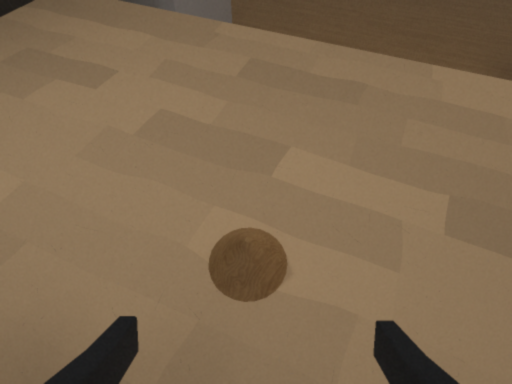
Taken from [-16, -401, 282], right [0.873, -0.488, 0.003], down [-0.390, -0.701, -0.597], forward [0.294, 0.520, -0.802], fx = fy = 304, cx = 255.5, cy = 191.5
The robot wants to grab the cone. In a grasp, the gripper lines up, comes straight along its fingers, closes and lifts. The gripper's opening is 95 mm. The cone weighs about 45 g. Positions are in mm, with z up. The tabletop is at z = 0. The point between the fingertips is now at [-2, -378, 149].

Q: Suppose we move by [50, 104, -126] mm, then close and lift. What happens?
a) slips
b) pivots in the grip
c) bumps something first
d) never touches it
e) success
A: a

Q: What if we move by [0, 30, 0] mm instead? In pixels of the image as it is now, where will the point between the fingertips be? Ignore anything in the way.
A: [223, 273]

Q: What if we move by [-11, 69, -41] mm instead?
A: [184, 254]
